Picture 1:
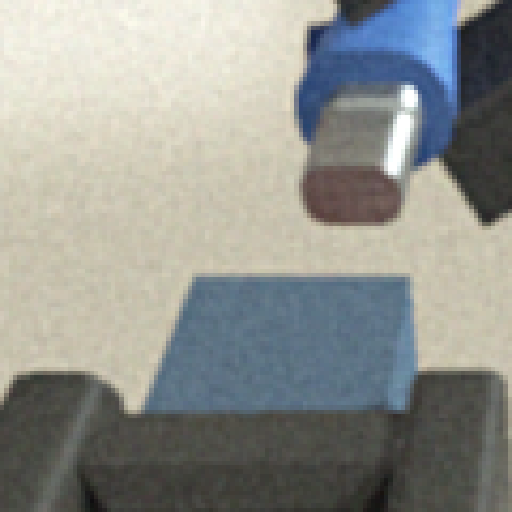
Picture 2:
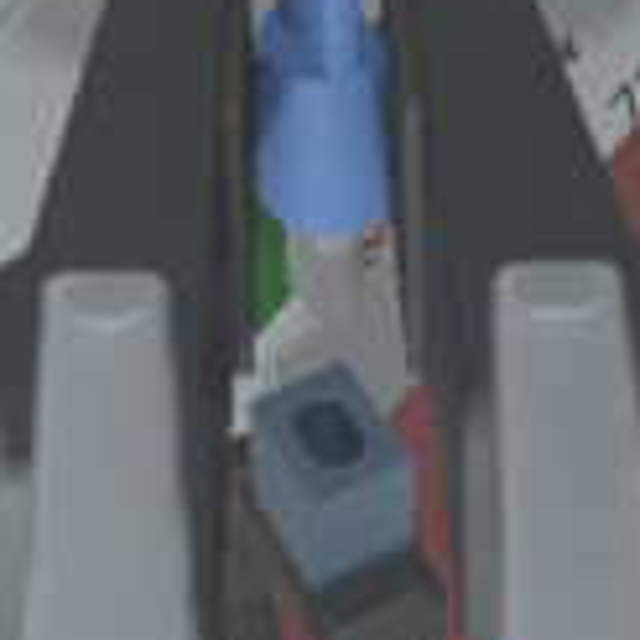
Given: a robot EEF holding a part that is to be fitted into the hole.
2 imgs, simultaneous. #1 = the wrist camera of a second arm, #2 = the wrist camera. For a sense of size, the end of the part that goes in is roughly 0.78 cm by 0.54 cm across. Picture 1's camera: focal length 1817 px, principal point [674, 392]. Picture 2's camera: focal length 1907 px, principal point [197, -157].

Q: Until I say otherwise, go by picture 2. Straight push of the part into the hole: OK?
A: Yes. It's lined up and straight, so slide it straight in.

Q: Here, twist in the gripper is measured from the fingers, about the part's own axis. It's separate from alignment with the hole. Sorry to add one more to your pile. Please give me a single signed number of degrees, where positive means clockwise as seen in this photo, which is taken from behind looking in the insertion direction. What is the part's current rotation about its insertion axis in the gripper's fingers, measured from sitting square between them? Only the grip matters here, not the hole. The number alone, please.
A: -28

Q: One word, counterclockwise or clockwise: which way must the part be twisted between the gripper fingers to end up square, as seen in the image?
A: clockwise
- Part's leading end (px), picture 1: [351, 196]
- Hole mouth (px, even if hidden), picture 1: [311, 350]
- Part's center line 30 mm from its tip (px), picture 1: [393, 37]
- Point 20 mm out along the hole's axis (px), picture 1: [349, 204]
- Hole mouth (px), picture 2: [328, 430]
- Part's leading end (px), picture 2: [324, 289]
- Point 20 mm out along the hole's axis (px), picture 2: [324, 299]
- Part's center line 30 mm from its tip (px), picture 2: [317, 54]
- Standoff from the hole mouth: 21.3 mm
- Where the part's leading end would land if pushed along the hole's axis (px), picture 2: [328, 429]
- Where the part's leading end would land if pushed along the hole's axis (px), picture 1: [310, 350]
